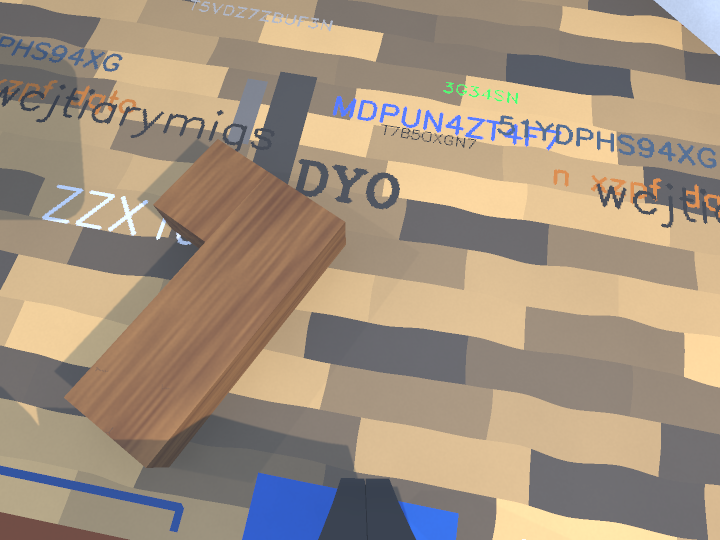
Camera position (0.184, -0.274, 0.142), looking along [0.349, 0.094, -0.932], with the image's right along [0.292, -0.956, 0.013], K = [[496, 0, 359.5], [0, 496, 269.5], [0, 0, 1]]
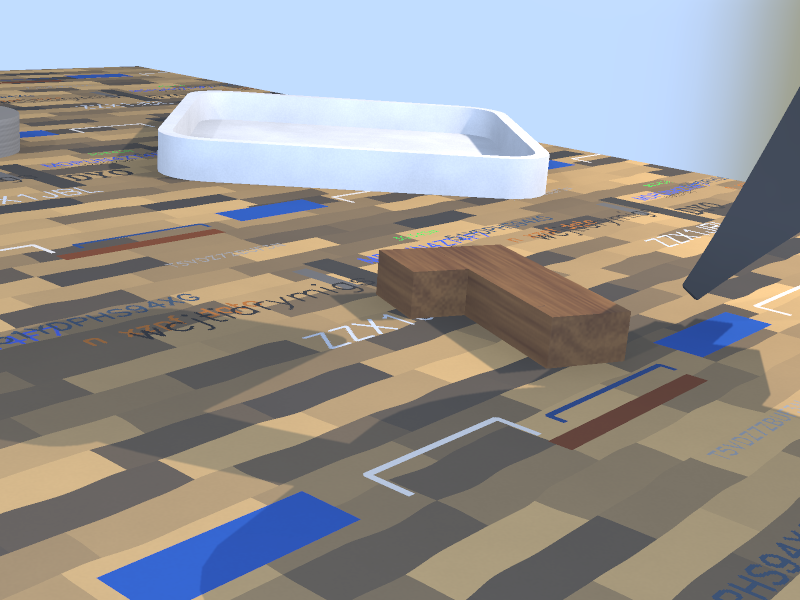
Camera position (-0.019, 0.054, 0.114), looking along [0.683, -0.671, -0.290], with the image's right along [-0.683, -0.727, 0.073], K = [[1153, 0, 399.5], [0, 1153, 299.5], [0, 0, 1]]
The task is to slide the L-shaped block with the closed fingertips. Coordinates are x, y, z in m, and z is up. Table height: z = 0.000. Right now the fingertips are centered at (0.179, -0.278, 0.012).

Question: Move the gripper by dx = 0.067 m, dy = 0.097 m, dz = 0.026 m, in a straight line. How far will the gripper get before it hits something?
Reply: All the way
